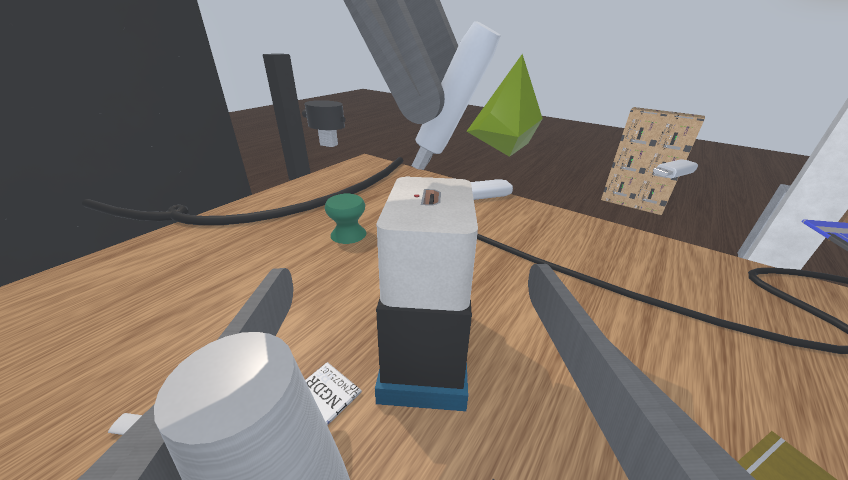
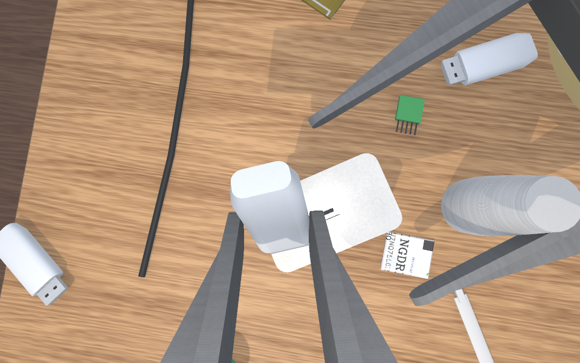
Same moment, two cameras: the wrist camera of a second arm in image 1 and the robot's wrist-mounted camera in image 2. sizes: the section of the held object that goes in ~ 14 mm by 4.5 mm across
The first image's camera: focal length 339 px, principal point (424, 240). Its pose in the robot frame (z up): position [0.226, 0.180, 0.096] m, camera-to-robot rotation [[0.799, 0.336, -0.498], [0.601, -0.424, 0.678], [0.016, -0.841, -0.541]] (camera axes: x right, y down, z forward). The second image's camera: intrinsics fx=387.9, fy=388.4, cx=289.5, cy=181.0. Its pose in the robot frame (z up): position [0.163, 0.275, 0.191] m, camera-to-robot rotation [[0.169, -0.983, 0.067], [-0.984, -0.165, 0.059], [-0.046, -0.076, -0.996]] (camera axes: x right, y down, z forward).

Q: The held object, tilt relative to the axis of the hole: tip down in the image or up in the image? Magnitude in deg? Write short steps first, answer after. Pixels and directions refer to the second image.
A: Tip at (288, 244)
30 mm back along its center line: (273, 209)
If it were straight, that would be at (275, 256)
The difference has a component of 45.7 px up in the image
At about 3.52 px/mm, that's 45.7 / 3.52 = 13.0 mm
Its rear end leans asin(13.0 / 30) = 26° that way, so its tip points down in the image
=> Down, 26 degrees
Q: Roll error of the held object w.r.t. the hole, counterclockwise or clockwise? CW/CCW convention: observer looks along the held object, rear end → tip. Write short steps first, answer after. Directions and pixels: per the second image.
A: Across its tip, its midline runs from (269, 248) to (307, 239)
Matched to the hole, that would run from (270, 251) to (307, 237)
So it's rolled about 9° clockwise
=> Clockwise
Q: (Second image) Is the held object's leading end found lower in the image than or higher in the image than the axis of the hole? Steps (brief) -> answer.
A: Tip at (288, 244), hole at (319, 215)
Gap along the axis ≈ 8.6 mm
Pushed straight in, it lands at (291, 241)
Its miss has a component of 26.1 px down in the image
Scale that way ≈ 2.66 px/mm
Offset = 26.1 / 2.66 = 9.8 mm
=> Lower
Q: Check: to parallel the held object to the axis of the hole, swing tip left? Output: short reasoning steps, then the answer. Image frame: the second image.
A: Tip at (288, 244)
30 mm back along its center line: (273, 209)
If it were straight, that would be at (275, 256)
The difference has a component of 3.4 px left
At about 3.46 px/mm, that's 3.4 / 3.46 = 1.0 mm
Its rear end leans asin(1.0 / 30) = 2° that way, so its tip points right
=> Yes
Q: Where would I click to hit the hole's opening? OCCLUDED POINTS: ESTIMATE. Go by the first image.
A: (431, 197)
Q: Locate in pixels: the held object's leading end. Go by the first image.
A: (421, 162)
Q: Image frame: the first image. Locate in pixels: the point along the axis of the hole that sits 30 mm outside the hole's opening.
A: (434, 108)
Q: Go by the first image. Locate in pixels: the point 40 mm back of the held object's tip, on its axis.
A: (473, 57)
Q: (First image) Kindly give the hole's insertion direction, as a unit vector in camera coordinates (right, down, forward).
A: [-0.02, 0.88, 0.47]
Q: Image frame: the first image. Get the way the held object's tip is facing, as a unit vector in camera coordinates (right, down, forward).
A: [-0.42, 0.71, 0.57]
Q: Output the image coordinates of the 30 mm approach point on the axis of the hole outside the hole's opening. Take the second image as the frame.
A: (314, 220)
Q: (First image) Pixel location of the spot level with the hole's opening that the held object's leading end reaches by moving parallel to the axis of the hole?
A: (420, 184)
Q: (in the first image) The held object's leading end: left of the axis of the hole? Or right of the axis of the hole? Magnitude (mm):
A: Left, 4.1 mm
